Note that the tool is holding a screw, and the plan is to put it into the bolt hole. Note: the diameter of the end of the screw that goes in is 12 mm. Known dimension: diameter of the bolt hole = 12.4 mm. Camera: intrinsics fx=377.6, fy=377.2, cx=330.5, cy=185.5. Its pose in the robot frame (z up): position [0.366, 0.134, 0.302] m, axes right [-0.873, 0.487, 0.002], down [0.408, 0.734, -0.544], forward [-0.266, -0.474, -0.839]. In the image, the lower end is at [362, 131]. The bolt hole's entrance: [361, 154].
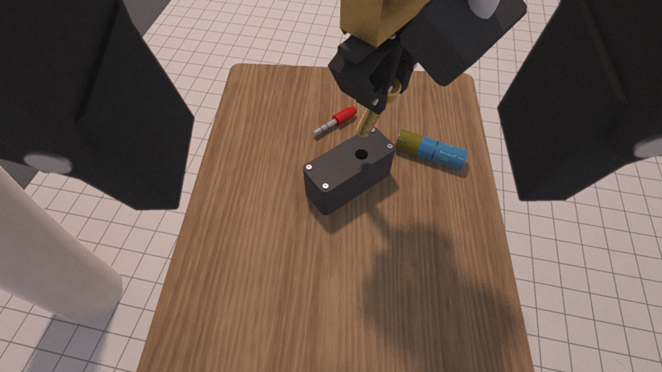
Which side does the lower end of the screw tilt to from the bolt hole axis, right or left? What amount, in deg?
12° left

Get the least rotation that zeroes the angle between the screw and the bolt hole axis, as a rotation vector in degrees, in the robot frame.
[16, 3, 0]

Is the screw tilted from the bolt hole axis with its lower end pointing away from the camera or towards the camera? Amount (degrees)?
11° away

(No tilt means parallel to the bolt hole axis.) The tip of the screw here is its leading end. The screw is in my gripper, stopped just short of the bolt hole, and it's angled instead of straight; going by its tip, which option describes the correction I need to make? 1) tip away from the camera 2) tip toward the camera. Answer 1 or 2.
2

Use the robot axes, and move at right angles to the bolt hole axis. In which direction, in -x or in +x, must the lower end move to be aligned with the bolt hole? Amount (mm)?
1.1 mm -x

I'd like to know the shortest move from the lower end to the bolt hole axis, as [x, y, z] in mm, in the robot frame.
[-1.1, 0.3, 0.0]
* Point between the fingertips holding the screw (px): [381, 94]
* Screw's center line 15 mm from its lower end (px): [367, 122]
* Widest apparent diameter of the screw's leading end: 14 px
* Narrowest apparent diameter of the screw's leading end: 12 px
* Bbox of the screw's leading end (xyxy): [356, 125, 369, 137]
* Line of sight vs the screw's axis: 32°
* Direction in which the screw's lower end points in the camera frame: [-0.18, 0.34, 0.92]
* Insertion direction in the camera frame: [0.00, 0.54, 0.84]
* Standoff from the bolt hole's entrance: 32.0 mm
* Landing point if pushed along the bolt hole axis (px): [360, 154]
